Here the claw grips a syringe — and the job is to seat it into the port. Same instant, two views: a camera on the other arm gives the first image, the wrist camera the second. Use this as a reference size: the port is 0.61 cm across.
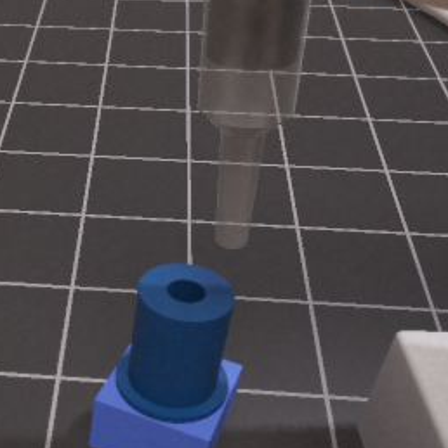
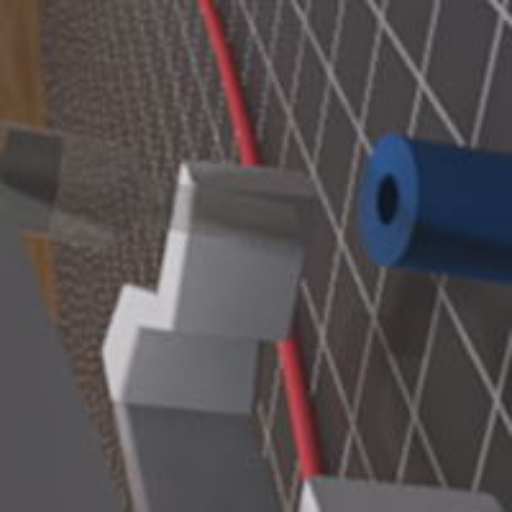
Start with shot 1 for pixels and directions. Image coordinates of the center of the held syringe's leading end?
(231, 240)

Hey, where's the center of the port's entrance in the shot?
(186, 291)

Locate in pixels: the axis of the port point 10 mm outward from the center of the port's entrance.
(195, 237)

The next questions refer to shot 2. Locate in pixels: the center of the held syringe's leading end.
(290, 228)

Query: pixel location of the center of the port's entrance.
(387, 199)

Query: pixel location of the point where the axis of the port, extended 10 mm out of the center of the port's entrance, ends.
(303, 185)

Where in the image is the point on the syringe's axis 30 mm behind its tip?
(27, 179)

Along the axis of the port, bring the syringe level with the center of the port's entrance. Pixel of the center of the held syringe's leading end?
(393, 244)

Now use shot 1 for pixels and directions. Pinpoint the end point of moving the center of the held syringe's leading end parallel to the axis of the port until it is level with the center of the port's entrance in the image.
(217, 305)

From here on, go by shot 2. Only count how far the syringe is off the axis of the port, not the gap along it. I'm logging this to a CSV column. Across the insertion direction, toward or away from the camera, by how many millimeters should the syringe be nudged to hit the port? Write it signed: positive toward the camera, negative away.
-2.5

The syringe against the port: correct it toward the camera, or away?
away

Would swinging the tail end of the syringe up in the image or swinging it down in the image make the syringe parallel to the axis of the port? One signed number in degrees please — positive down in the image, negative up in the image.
1

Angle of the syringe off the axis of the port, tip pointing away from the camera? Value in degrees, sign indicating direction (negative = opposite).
-4

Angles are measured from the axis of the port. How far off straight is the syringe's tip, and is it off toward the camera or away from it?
4°, toward the camera

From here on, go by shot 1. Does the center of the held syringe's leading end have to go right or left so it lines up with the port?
Left

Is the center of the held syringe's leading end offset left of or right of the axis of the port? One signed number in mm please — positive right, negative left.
5.1

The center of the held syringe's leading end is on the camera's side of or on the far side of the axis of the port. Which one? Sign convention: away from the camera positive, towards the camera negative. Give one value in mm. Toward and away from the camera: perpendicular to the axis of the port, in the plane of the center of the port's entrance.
-2.2

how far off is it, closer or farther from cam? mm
closer, 2.2 mm
